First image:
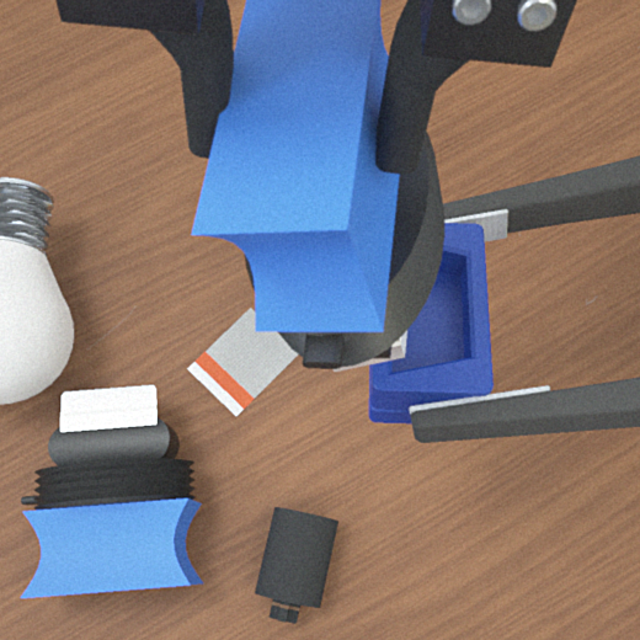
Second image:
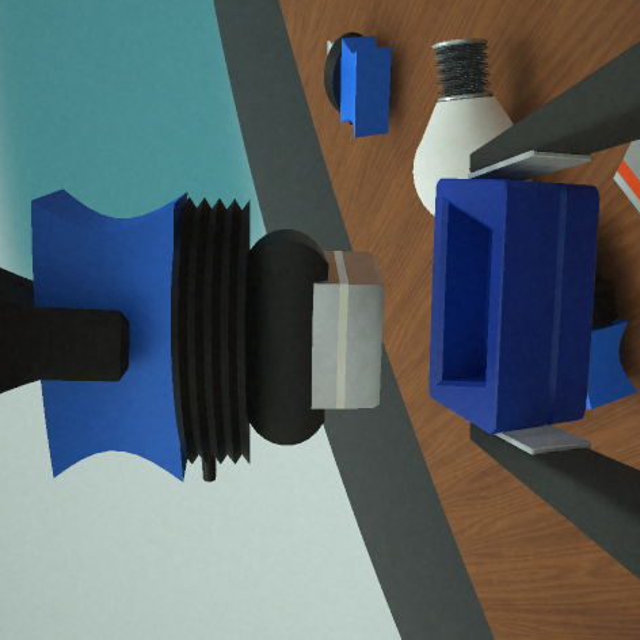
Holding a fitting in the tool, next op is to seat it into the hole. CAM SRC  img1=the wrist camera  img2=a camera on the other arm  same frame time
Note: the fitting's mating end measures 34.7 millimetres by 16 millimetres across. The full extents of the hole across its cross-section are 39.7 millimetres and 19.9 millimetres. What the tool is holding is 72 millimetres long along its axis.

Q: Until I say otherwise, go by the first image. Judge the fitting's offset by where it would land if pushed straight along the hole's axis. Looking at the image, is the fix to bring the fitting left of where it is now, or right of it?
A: The fix is to bring it right.
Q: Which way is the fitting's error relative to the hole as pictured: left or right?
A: Left
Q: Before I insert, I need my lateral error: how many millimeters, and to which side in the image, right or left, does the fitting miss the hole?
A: 13 mm, left
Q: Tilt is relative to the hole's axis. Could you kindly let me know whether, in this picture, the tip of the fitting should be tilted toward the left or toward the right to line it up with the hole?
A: The tip should be tilted toward the left.
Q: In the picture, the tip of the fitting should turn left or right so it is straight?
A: left
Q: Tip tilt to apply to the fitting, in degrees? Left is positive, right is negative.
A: +13°
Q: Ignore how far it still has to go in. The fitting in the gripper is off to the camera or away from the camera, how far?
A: To the camera, 12 mm.
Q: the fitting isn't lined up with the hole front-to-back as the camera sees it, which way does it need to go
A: back, away from the camera
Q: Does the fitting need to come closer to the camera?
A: No.
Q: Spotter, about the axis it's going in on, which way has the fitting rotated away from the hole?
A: Clockwise
